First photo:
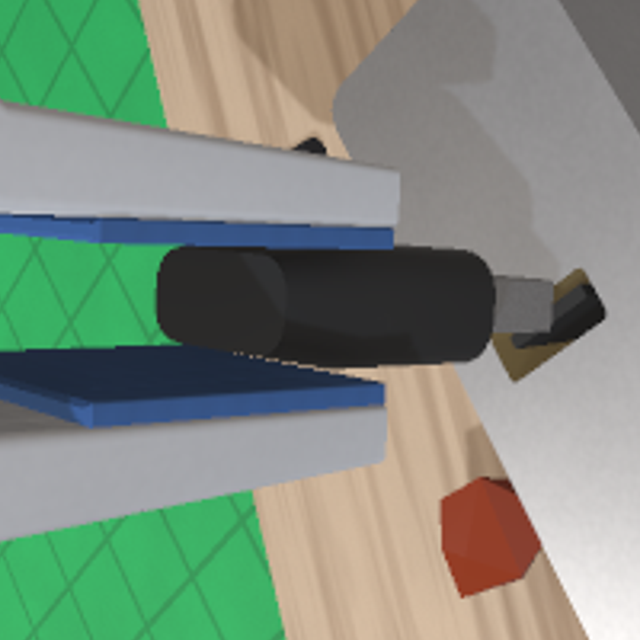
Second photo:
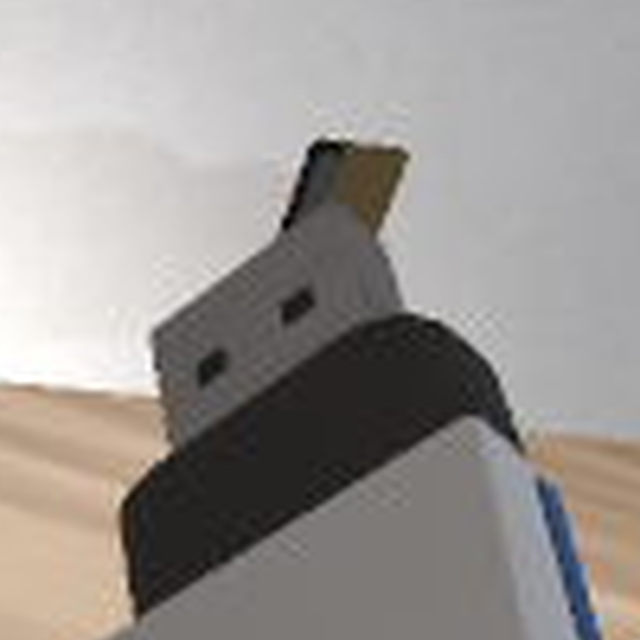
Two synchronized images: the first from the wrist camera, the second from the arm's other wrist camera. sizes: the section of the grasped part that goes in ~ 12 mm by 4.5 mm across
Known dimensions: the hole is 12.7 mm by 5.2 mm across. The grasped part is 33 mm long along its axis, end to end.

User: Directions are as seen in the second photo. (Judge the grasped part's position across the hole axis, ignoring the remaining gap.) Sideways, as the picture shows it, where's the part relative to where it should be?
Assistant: Too far left
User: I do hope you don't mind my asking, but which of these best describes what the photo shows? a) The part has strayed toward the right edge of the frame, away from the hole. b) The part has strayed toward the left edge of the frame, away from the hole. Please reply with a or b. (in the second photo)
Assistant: b
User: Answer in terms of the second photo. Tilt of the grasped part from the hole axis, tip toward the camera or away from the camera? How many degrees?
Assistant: 4° away
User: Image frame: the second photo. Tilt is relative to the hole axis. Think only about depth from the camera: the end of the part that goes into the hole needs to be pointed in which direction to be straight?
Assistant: Toward the camera
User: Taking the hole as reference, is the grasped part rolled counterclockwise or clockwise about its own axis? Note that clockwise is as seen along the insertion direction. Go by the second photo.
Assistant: Clockwise
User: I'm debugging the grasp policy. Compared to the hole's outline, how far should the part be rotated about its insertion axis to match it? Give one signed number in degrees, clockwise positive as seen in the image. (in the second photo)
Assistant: -36°
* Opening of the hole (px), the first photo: (546, 326)
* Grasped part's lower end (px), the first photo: (498, 300)
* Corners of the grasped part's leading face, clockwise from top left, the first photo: (449, 270), (555, 280), (552, 331), (446, 318)
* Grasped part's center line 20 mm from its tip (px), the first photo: (343, 300)
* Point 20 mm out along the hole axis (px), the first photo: (392, 347)
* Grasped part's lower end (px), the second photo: (265, 289)
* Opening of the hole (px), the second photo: (326, 240)
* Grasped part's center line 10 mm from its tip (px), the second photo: (298, 421)
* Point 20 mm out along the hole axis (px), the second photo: (415, 532)
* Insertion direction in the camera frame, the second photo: [-0.07, -0.58, 0.81]
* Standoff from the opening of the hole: 3.3 mm
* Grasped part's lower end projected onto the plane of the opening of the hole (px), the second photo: (254, 246)
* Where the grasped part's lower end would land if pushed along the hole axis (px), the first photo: (521, 297)
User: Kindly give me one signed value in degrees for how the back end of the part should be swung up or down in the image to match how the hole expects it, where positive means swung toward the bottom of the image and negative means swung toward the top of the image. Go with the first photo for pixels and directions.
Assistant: +4°
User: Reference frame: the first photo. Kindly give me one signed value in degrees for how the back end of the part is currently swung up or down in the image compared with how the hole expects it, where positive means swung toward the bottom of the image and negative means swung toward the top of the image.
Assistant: -4°
